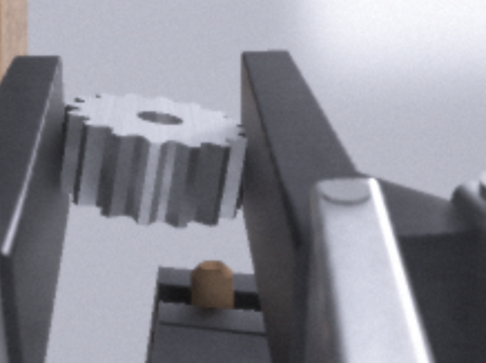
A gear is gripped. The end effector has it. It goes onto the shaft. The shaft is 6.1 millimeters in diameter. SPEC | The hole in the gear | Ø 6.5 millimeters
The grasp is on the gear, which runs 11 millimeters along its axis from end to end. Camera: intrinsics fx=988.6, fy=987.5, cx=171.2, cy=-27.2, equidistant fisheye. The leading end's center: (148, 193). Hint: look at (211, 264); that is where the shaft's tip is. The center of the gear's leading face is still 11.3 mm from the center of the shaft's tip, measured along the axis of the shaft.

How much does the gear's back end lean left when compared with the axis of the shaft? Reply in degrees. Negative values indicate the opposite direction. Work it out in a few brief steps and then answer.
Leading end at (148, 193)
10 mm back along its center line: (158, 125)
If it were straight, that would be at (146, 125)
The difference has a component of 12.6 px right
At about 7.3 px/mm, that's 12.6 / 7.3 = 1.7 mm
Its back end leans asin(1.7 / 10) = 10° that way, so its leading end points left
Answer: -10
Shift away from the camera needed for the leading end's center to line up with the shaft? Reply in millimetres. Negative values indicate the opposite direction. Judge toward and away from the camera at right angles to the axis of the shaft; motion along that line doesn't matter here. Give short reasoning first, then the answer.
Leading end at (148, 193), shaft at (211, 264)
Gap along the axis ≈ 11.3 mm
Pushed straight on, it lands at (150, 267)
Its miss has a component of 1.4 px closer to the camera
Scale that way ≈ 2.75 px/mm
Offset = 1.4 / 2.75 = 0.5 mm
Answer: 0.5
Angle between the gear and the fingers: 98°
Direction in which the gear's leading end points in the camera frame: [-0.15, 0.98, 0.10]
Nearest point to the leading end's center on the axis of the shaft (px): (211, 191)
